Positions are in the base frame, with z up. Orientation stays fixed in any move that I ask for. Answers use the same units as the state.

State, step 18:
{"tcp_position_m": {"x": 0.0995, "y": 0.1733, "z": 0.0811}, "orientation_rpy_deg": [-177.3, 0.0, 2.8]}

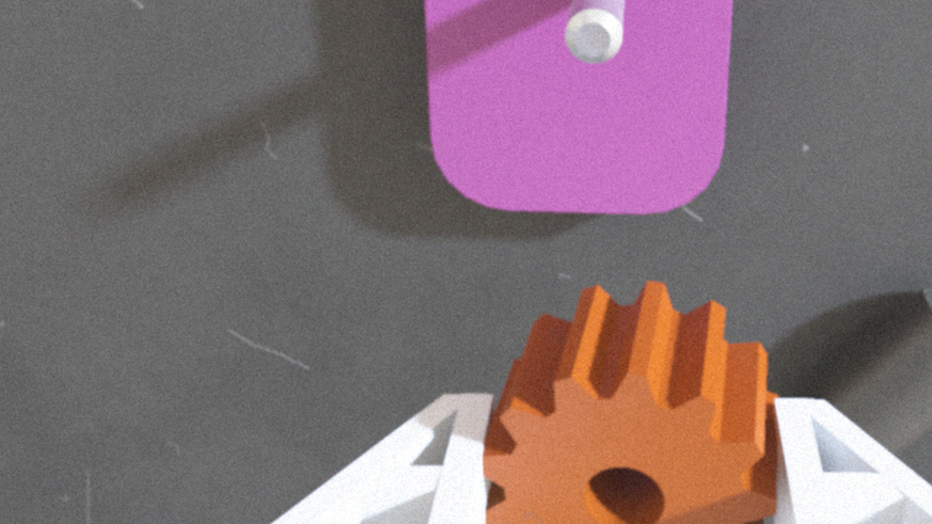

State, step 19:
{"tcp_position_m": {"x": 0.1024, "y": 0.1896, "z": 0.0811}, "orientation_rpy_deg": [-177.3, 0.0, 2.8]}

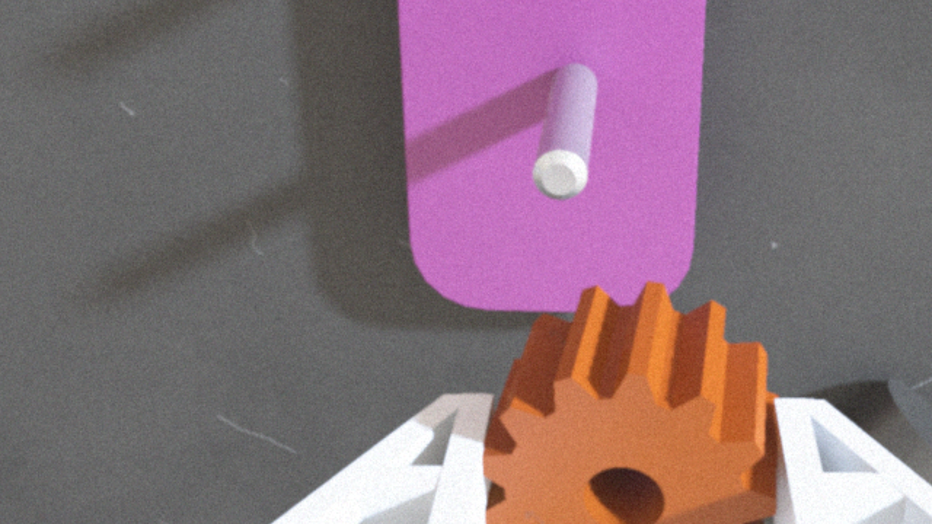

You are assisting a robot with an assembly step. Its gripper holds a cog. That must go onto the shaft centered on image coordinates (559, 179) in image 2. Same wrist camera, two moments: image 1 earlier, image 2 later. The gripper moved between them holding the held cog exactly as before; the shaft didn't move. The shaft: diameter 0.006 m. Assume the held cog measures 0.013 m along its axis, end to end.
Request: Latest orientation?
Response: [-177.3, 0.0, 2.8]
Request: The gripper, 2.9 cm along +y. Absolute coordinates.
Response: {"x": 0.1024, "y": 0.2186, "z": 0.0811}
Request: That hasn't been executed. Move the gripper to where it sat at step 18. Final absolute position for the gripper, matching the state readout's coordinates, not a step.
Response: {"x": 0.0995, "y": 0.1733, "z": 0.0811}
